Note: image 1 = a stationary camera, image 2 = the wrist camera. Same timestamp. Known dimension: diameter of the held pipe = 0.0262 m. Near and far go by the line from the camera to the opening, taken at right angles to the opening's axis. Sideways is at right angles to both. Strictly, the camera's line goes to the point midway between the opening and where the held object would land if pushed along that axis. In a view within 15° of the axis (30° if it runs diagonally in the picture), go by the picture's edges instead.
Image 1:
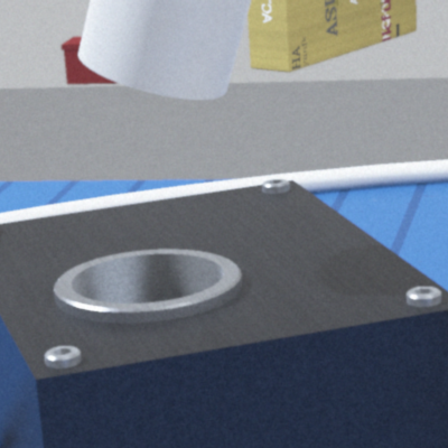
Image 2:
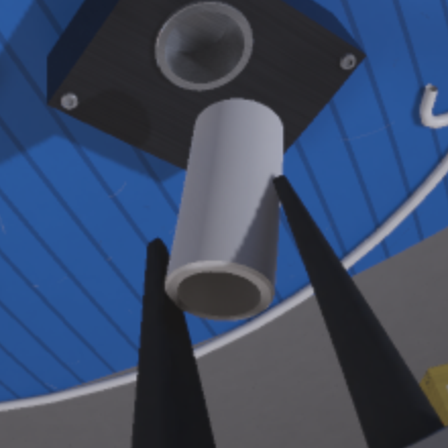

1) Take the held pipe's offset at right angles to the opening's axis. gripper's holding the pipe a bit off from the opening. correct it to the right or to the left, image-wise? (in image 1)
to the left
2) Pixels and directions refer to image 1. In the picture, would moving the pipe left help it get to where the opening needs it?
Yes
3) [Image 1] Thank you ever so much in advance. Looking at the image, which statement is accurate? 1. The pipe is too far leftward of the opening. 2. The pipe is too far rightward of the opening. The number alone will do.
2
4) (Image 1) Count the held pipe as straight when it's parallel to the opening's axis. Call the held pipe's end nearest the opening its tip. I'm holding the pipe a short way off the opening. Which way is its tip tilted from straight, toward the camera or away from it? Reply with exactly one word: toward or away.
away
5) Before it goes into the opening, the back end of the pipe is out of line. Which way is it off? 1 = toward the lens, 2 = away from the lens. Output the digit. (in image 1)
1
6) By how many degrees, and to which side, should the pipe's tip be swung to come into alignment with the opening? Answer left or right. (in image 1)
18 degrees, right
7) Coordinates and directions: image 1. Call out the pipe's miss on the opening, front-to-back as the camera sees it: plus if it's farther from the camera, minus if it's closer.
+10 mm
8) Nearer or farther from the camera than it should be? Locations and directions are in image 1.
farther
